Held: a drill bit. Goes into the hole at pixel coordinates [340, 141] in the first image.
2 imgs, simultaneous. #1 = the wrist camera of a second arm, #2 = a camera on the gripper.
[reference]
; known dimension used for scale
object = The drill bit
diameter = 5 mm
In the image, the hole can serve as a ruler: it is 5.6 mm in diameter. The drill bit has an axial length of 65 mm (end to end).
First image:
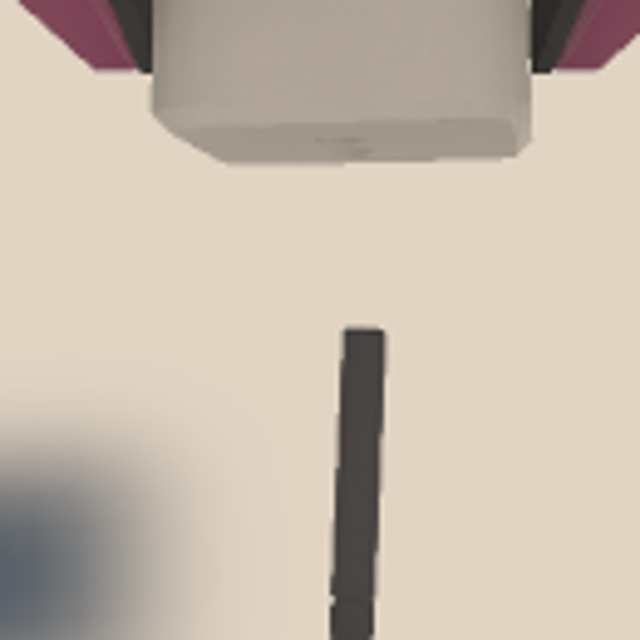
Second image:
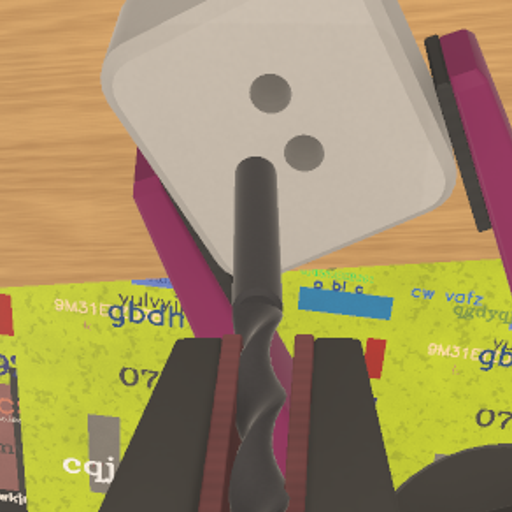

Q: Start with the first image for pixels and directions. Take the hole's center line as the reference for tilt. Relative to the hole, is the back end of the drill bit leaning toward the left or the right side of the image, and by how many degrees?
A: Toward the left side, 3 degrees

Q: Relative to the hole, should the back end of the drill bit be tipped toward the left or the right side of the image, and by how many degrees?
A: Toward the right side, 3 degrees

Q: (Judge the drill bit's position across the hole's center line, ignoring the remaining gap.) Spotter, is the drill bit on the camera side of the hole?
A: No

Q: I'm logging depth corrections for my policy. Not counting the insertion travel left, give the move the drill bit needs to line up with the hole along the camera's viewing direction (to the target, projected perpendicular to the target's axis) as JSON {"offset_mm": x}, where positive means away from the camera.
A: {"offset_mm": -10}

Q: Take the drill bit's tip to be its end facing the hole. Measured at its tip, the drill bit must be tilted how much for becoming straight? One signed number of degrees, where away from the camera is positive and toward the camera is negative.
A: +2°

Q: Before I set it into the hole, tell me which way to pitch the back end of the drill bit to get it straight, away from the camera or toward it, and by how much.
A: Toward the camera by 2°
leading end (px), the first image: (364, 328)
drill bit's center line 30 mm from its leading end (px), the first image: (352, 608)
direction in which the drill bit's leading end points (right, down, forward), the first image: [0.05, -0.98, 0.18]
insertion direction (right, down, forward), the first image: [-0.01, -0.98, 0.21]
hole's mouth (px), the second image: (304, 153)
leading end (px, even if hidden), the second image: (255, 173)
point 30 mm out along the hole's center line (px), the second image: (302, 280)
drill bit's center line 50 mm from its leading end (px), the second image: (259, 453)
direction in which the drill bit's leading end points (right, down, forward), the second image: [-0.08, -0.65, 0.76]
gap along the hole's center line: 20 mm
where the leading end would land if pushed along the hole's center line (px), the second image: (261, 97)
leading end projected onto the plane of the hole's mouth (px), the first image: (361, 151)

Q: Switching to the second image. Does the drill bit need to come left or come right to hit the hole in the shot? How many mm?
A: Right, 6 mm

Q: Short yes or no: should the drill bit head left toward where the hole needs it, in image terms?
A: No
